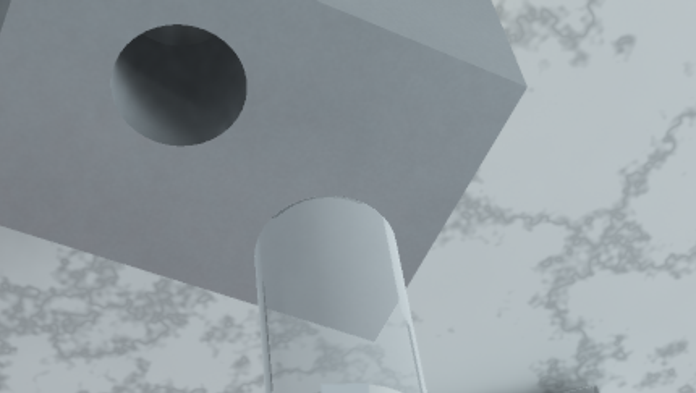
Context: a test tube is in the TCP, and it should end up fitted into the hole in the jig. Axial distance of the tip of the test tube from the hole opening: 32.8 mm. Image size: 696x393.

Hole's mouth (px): [179, 87]
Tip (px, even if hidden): [325, 250]
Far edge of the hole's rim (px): [186, 145]
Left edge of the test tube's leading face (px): [261, 254]
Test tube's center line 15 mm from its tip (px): [335, 320]
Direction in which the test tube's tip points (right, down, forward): [-0.11, -0.69, 0.72]
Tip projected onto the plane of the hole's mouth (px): [306, 129]
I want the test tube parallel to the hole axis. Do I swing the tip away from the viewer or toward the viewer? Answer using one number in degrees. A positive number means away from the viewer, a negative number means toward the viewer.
2.5
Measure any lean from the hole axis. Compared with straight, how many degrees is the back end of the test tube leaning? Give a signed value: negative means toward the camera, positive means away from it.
+2.5°
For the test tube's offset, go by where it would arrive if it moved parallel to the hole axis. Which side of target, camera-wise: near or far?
Far.
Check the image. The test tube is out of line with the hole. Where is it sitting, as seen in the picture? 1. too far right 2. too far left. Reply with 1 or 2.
1
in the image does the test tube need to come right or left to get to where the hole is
left
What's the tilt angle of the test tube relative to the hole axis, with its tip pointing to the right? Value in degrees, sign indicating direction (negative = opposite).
0.3
